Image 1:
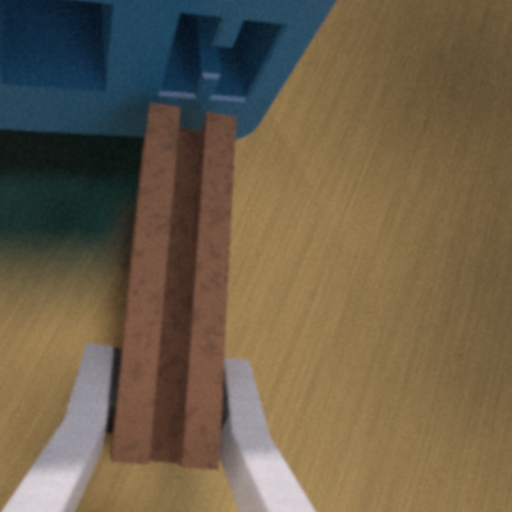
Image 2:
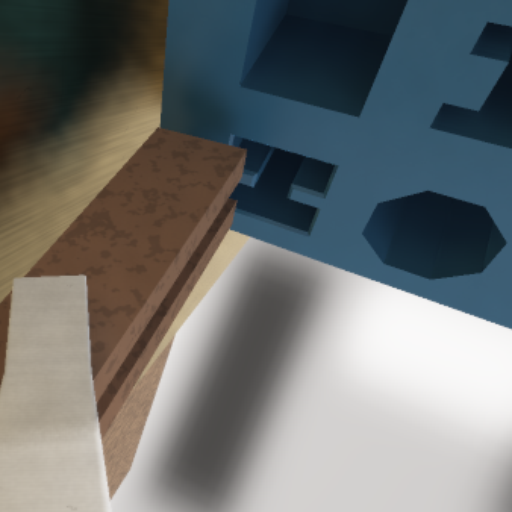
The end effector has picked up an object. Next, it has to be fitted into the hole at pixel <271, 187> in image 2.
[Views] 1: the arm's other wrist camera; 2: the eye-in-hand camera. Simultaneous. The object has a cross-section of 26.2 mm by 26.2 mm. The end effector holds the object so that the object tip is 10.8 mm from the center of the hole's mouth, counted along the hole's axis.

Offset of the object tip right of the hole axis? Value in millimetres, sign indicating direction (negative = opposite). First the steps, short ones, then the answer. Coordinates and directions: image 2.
Tip at [195, 177], hole at [271, 187]
Gap along the axis ≈ 10.8 mm
Pushed straight in, it lands at [209, 154]
Its miss has a component of 69.9 px left
Scale that way ≈ 3.38 px/mm
Offset = 69.9 / 3.38 = 20.7 mm
=> -20.7
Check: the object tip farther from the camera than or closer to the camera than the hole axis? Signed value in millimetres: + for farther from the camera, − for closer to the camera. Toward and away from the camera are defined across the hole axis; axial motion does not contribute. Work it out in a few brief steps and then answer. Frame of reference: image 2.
Image 2: tip at [195, 177], hole at [271, 187]
Image 1: tip at [185, 136], hole at [216, 63]
Let g be the gap along the axis, d the offset away from image 2's camera, and s the offset to the right in image 2
s ≈ -20.7 mm
In image 2 it looks 5.7 mm out along the axis: 0.7 g + 0.71 d + 0.06 s = 5.7
In image 1 it looks -12.6 mm across the axis (right is positive): 0.82 d + 0.57 s = -12.6
Solving: g = 10.9 mm, d = -1.0 mm
=> -1.0
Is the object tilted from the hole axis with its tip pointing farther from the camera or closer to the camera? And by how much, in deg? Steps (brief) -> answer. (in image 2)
Tip at [195, 177]
50 mm back along its center line: [117, 283]
If it were straight, that would be at [117, 302]
The difference has a component of 15.3 px closer to the camera
At about 2.01 px/mm, that's 15.3 / 2.01 = 7.6 mm
Its tail end leans asin(7.6 / 50) = 9° that way, so its tip points farther from the camera
=> Farther, 9 deg
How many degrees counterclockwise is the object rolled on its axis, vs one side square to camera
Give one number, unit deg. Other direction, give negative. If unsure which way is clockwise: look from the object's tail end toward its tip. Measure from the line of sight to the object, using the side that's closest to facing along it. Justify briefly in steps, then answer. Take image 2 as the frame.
Across its tip, its midline runs from [154, 165] to [239, 189]
Square to the camera, that would run from [159, 151] to [232, 202]
So it's rolled about 23° counterclockwise
=> 23
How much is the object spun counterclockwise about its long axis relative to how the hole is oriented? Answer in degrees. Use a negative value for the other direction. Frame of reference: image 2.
3
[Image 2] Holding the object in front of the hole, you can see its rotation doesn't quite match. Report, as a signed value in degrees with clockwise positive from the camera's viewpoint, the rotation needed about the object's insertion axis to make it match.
+3 degrees
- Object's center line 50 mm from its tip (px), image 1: [173, 282]
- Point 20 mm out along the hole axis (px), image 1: [223, 123]
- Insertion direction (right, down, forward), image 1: [-0.07, -0.97, 0.22]
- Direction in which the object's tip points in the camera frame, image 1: [0.08, -0.97, 0.25]
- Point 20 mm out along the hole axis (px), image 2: [247, 233]
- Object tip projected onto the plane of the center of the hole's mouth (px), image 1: [183, 107]
